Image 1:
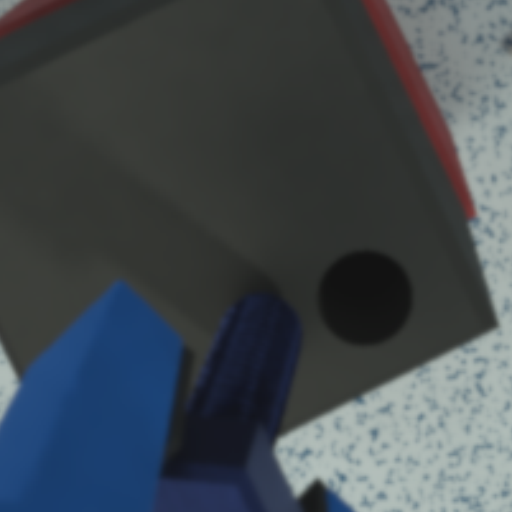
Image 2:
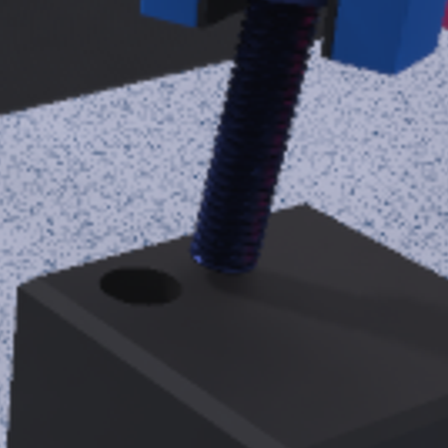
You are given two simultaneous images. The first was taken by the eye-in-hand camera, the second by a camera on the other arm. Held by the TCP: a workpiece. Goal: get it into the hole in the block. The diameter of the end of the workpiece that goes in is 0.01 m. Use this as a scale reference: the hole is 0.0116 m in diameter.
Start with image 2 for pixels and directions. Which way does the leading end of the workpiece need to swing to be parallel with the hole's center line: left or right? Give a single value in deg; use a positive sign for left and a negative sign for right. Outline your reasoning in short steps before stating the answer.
Leading end at [222, 258]
30 mm back along its center line: [272, 52]
If it were straight, that would be at [252, 49]
The difference has a component of 20.6 px right
At about 7.75 px/mm, that's 20.6 / 7.75 = 2.7 mm
Its back end leans asin(2.7 / 30) = 5° that way, so its leading end points left
=> -5
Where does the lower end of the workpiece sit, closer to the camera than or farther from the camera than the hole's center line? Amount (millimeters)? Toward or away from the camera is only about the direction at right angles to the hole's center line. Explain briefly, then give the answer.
Image 2: leading end at [222, 258], hole at [140, 285]
Image 1: leading end at [262, 332], hole at [365, 298]
Let g be the gap along the axis, d the offset away from image 2's camera, and s the offset to the right in image 2
s ≈ 10.8 mm
In image 2 it looks 4.9 mm out along the axis: 0.89 g + 0.45 d - 0.01 s = 4.9
In image 1 it looks 2.9 mm out along the axis: 0.37 g + 0.87 d - 0.34 s = 2.9
Solving: g = 2.3 mm, d = 6.6 mm
=> 6.6 mm farther
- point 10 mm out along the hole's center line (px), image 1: [367, 332]
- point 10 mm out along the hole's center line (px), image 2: [148, 219]
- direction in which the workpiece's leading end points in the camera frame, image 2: [-0.13, 0.83, 0.54]
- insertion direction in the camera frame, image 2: [-0.04, 0.84, 0.54]
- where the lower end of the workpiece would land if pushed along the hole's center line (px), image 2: [220, 274]
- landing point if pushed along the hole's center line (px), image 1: [263, 324]
